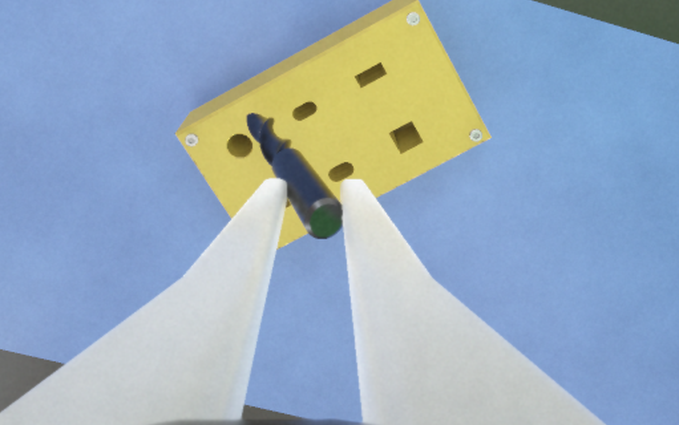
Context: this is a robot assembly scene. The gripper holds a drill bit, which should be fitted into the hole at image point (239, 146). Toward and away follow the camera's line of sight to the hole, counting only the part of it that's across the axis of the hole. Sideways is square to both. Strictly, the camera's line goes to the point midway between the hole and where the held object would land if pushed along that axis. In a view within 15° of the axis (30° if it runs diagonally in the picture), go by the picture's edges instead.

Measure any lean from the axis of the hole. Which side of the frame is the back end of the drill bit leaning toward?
Right

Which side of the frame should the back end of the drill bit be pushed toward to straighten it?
Left

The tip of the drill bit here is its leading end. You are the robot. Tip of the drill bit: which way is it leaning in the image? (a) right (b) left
b

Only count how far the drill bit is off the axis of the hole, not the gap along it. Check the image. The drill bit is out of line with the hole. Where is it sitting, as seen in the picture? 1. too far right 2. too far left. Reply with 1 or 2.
1

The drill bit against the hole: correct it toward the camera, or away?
away

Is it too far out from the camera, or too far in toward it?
Too far in toward the camera, 19 mm.

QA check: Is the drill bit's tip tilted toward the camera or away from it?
The tip is tilted 10° away from the camera.

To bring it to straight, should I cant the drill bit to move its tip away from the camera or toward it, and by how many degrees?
Tip toward the camera, 10°
